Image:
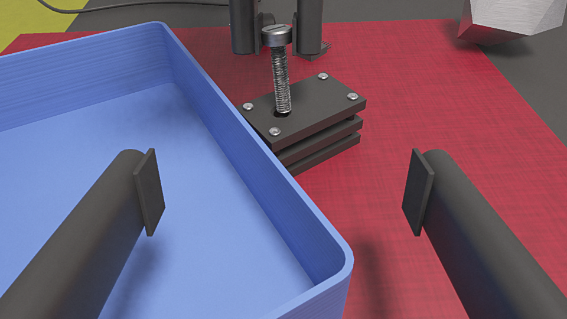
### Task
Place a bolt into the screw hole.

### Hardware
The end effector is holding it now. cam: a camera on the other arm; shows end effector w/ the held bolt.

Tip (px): (284, 109)
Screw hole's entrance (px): (281, 111)
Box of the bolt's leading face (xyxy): [276, 106, 291, 113]
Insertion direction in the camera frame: [0.02, 0.72, 0.69]
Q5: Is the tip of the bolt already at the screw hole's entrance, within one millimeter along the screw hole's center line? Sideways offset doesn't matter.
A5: Yes
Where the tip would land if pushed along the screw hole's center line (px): (284, 111)
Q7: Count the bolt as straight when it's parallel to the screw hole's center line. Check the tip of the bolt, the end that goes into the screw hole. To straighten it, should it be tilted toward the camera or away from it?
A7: Away from it
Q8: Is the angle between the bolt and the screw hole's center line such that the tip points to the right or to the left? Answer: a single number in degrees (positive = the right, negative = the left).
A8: 4
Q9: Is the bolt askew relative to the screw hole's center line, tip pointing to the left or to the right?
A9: Right
